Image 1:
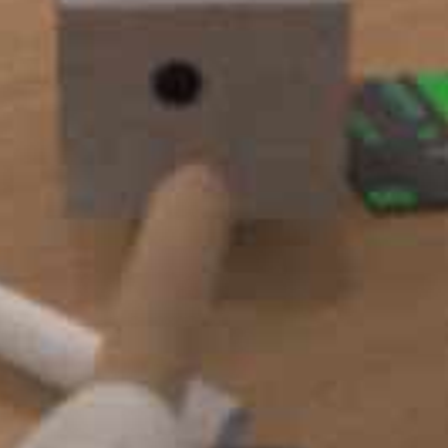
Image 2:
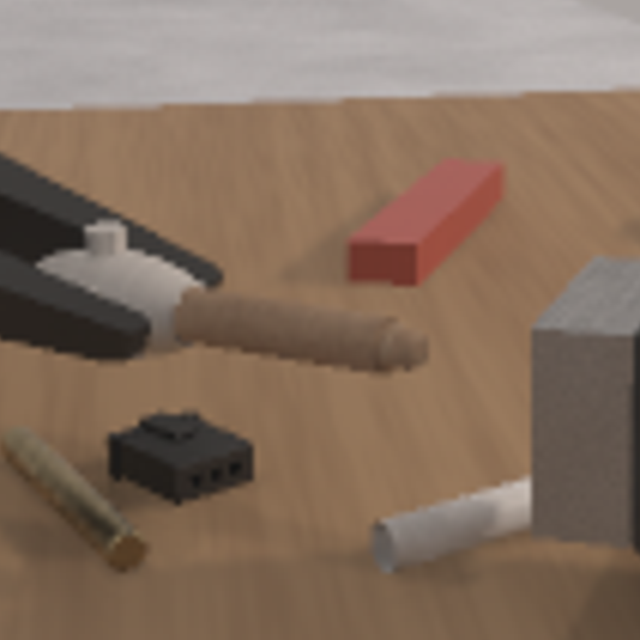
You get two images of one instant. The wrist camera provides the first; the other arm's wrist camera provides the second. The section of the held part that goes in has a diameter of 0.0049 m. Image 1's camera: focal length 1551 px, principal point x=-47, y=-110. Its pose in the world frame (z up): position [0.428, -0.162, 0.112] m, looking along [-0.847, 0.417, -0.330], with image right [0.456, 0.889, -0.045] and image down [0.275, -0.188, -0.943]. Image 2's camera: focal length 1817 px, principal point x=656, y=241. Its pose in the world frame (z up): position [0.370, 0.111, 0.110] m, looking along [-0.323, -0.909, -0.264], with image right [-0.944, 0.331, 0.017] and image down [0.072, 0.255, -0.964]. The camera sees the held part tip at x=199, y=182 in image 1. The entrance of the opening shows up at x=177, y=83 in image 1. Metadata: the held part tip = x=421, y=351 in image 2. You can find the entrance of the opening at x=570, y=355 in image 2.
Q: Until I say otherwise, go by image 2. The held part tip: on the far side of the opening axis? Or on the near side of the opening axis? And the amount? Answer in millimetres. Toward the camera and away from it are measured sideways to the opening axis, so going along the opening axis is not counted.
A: 0.5 mm to the near side
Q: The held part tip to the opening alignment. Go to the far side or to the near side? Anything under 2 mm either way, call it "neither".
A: neither
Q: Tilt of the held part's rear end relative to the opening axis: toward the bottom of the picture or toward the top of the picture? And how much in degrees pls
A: 3 degrees up
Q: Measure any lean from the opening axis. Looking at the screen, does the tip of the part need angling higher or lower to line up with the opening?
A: Higher
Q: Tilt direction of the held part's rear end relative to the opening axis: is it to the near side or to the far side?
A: Far side
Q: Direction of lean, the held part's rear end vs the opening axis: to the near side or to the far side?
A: Far side
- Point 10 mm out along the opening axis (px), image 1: x=184, y=131
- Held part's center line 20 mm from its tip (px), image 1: x=160, y=313
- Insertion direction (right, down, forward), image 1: [0.07, -0.33, 0.94]
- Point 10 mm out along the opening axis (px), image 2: x=487, y=348
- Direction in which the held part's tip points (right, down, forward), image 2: [0.91, 0.11, -0.41]
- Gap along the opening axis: 17.9 mm
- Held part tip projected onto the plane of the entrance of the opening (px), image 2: x=568, y=364
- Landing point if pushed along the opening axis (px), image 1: x=186, y=91
